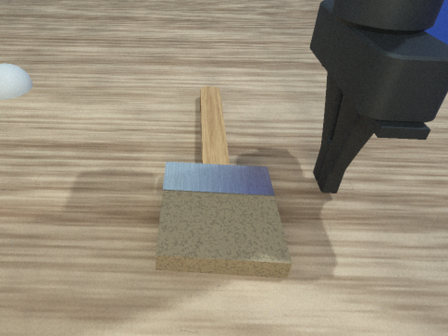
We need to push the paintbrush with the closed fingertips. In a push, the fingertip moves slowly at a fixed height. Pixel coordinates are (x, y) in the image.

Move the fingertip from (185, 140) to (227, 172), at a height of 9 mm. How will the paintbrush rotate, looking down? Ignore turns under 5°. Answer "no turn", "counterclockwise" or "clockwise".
clockwise
